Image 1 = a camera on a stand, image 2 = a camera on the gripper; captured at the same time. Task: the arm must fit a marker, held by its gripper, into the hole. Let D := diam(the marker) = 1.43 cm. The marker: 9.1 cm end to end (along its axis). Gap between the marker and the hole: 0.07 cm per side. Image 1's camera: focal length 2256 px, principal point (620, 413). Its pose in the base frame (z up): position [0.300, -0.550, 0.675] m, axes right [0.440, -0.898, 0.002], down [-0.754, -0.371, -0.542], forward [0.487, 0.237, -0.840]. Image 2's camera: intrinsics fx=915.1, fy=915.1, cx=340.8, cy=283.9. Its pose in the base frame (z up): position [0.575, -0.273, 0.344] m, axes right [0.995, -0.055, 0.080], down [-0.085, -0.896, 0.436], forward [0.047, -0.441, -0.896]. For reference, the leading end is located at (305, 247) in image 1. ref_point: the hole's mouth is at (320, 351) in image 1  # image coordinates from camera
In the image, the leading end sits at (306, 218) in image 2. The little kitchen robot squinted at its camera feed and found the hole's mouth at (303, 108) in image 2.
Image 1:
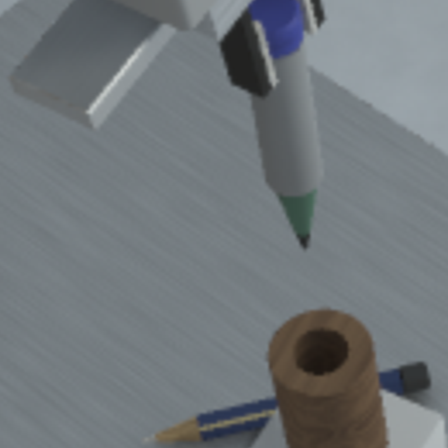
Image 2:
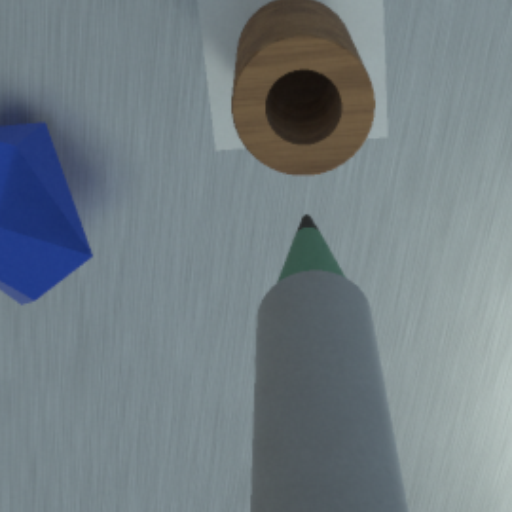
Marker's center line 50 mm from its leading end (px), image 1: (286, 125)
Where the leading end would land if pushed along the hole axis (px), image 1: (327, 361)
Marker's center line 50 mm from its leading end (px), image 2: (321, 412)
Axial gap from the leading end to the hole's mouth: 52 mm
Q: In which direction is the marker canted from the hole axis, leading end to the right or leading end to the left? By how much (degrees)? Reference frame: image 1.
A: Left, 1°
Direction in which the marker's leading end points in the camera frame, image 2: [-0.06, -0.47, 0.88]
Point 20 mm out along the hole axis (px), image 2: (308, 136)
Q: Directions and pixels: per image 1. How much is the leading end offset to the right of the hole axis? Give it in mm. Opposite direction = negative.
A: 1
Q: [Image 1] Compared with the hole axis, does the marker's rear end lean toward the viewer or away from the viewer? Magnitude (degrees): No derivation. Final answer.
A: Toward, 2°
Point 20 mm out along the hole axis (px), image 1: (312, 309)
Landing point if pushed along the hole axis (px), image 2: (295, 124)
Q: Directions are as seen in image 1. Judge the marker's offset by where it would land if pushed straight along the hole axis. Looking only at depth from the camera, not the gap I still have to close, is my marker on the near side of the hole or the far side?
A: It's on the near side.
